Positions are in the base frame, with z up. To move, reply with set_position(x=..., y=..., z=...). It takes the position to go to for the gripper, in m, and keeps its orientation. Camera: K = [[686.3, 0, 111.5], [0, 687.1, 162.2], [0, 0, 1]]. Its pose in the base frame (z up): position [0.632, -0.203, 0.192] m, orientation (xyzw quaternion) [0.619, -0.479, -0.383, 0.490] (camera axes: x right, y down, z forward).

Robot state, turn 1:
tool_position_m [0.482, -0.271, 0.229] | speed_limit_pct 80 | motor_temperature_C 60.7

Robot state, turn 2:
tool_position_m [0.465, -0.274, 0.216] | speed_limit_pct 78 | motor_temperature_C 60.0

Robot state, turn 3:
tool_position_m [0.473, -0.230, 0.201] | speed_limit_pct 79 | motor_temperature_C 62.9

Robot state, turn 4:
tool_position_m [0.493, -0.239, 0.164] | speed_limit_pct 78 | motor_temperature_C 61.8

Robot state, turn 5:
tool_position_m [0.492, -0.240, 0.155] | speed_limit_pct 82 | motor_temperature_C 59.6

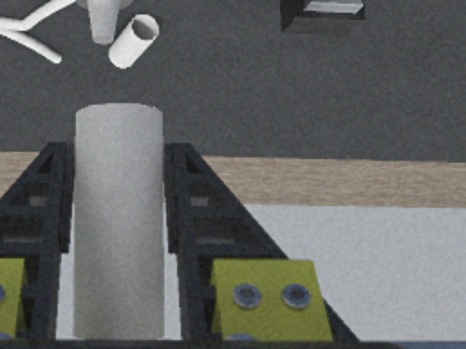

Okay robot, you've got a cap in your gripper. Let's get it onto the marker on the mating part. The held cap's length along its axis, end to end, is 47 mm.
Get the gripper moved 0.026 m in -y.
set_position(x=0.492, y=-0.266, z=0.155)

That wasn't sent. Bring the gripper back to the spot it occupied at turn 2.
set_position(x=0.465, y=-0.274, z=0.216)

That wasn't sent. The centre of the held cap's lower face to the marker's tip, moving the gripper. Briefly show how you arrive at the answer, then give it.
Now at [0.492, -0.240, 0.155]
Move by [-0.004, 0.003, -0.019]
x: 0.492 - 0.004 = 0.488
y: -0.240 + 0.003 = -0.237
z: 0.155 - 0.019 = 0.136
=> set_position(x=0.488, y=-0.237, z=0.136)

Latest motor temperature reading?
59.6 C
